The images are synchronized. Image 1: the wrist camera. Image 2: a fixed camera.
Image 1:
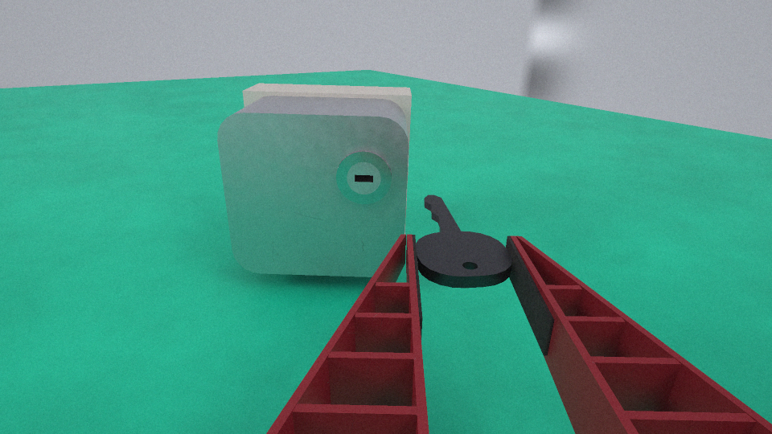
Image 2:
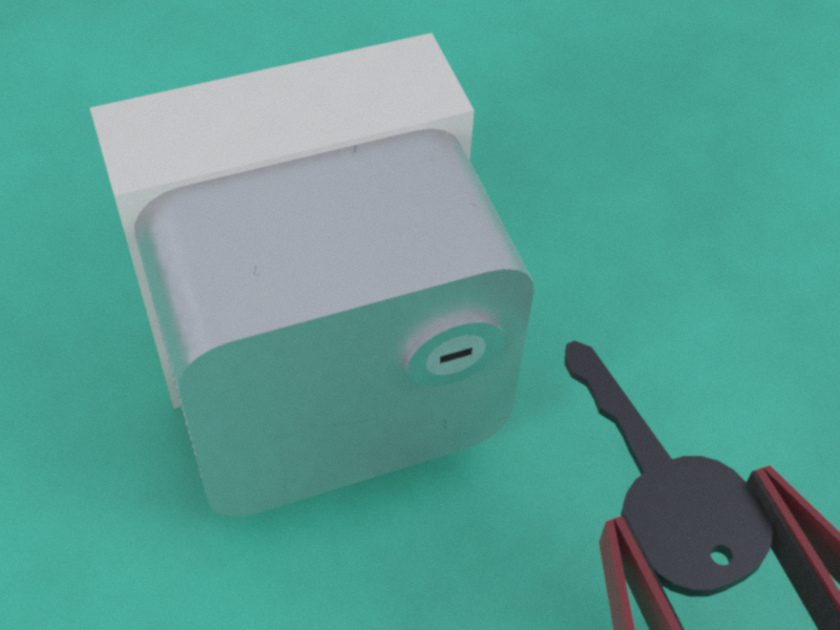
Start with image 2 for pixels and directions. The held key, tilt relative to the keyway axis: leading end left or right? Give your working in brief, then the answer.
Leading end at (569, 345)
50 mm back along its center line: (709, 544)
If it were straight, that would be at (681, 556)
The difference has a component of 31.9 px right
At about 5.43 px/mm, that's 31.9 / 5.43 = 5.9 mm
Its tail end leans asin(5.9 / 50) = 7° that way, so its leading end points left
=> left
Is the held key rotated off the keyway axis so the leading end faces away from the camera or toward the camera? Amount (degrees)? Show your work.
If it were straight, the held key would be seen about 62° from end-on
It's seen about 64° from end-on
Its tail end leans 64 - 62 = 2° away from the camera, so its leading end points toward the camera
=> 2° toward
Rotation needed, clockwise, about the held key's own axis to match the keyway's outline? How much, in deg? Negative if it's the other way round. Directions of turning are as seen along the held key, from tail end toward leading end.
1
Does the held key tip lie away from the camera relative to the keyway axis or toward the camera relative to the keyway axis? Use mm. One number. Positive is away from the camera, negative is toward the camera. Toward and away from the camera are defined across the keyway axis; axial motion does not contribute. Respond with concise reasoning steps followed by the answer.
Image 2: leading end at (569, 345), keyway at (456, 355)
Image 1: leading end at (430, 197), keyway at (363, 178)
Let g be the gap along the axis, d the offset away from image 2's camera, and s the offset to the right in image 2
s ≈ 21.6 mm
In image 2 it looks 7.9 mm out along the axis: 0.86 g + 0.5 d - 0.03 s = 7.9
In image 1 it looks 2.0 mm out along the axis: 0.34 g + 0.82 d - 0.47 s = 2.0
Solving: g = 1.7 mm, d = 14.1 mm
=> 14.1
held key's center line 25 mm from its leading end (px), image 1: (445, 226)
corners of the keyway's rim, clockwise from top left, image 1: (354, 174), (373, 175), (373, 182), (354, 181)
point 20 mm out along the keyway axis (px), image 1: (359, 198)
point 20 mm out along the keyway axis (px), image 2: (493, 438)
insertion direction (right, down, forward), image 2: [-0.34, -0.77, 0.54]
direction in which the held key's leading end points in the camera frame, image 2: [-0.46, -0.73, 0.51]
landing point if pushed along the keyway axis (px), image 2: (566, 340)
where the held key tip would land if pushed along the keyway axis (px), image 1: (430, 196)
